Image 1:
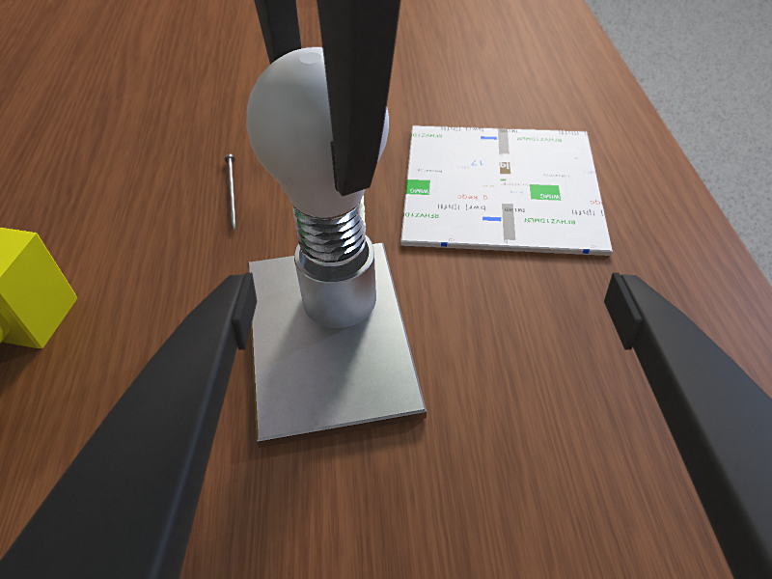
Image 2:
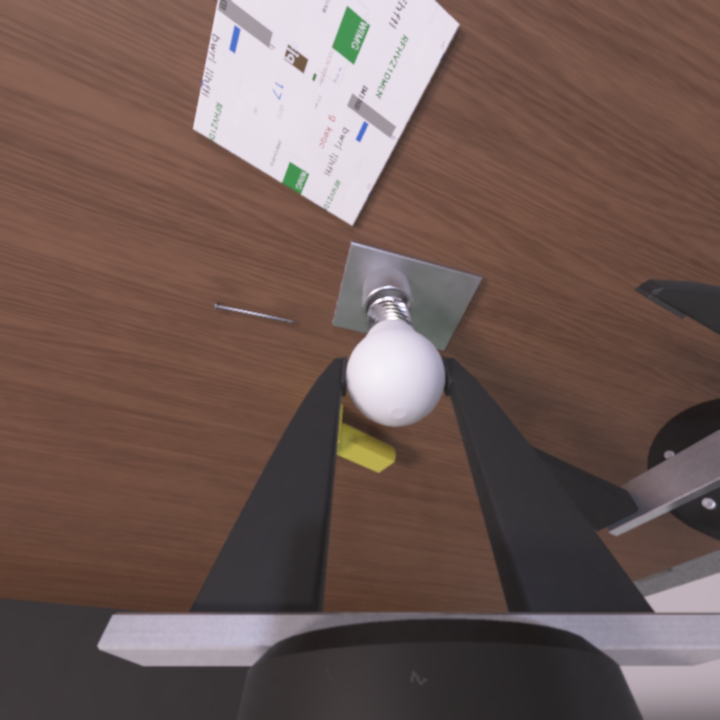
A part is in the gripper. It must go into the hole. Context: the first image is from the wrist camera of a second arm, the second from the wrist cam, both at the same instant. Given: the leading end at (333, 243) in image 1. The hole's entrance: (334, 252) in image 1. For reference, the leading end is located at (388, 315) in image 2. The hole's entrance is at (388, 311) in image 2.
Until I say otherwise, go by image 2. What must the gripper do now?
It's lined up and straight, so guide it straight in.
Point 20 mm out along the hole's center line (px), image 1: (329, 214)
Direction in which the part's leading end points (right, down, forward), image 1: [0.02, 0.65, 0.76]
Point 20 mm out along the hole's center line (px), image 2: (390, 329)
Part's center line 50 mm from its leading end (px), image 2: (394, 370)
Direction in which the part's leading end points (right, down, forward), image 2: [0.00, -0.63, 0.77]
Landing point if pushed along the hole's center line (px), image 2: (388, 311)
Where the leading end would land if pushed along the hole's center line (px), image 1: (334, 252)
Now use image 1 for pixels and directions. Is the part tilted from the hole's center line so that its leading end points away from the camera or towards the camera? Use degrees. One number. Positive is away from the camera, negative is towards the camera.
+0.1
